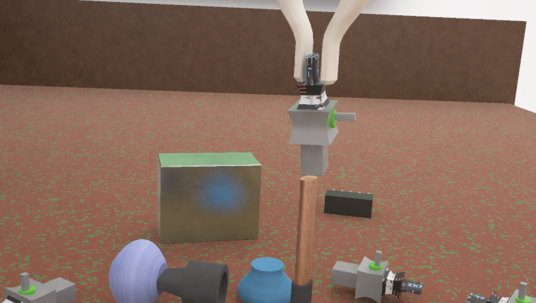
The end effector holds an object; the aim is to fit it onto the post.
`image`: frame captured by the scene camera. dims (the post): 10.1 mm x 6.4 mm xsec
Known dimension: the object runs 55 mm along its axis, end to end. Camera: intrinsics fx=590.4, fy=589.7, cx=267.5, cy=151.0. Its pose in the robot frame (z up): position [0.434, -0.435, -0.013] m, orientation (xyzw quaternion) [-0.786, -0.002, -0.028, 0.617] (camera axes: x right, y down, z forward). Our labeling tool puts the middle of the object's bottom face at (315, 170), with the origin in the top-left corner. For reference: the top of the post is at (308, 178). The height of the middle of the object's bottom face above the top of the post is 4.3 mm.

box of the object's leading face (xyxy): [301, 165, 328, 176]
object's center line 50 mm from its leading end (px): (312, 66)
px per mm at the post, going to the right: 2.1
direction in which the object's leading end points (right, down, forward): [0.05, 0.95, 0.30]
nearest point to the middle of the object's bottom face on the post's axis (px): (309, 169)
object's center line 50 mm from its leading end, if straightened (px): (322, 65)
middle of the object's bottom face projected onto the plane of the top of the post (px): (314, 179)
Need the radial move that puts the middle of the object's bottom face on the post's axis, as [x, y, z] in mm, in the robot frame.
[-2.5, 2.2, 0.0]
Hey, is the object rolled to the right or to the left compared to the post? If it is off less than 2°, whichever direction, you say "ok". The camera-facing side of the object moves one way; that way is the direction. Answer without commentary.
right
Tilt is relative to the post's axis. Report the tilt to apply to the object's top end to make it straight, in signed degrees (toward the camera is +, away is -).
-4.3°
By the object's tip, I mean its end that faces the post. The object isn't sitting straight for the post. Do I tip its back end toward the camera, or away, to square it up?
Away
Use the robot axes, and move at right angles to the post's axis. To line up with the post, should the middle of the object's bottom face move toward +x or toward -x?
-x
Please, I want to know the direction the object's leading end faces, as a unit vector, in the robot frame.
[0.09, 0.06, -0.99]
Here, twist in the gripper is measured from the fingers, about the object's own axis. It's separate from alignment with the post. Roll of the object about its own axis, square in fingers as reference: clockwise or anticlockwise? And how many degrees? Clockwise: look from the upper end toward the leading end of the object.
anticlockwise, 16.0°
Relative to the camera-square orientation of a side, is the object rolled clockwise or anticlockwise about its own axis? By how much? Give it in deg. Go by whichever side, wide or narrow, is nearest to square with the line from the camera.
clockwise, 12.2°
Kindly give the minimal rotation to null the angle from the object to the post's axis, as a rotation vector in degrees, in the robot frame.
[-4, 5, 0]
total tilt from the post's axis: 6.6°
